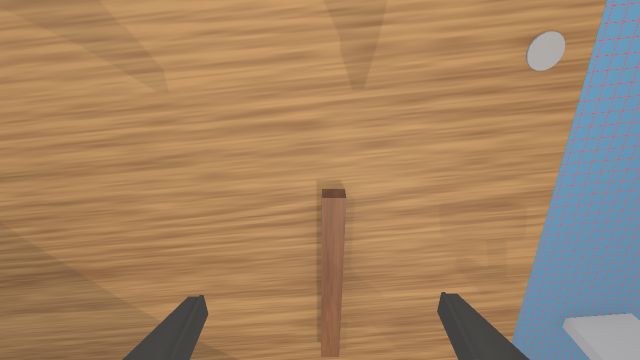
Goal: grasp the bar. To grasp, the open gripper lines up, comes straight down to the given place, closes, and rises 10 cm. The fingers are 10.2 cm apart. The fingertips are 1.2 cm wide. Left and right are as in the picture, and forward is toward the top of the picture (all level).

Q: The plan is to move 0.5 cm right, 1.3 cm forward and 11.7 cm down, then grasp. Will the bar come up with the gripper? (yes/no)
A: no

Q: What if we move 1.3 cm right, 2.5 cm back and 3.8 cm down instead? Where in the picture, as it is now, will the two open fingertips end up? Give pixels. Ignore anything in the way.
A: (257, 282) and (428, 280)

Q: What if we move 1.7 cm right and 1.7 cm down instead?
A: (252, 275) and (459, 273)

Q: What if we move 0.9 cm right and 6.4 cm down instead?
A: (255, 222) and (414, 220)

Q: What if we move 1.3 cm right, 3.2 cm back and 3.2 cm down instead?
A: (256, 298) and (430, 296)
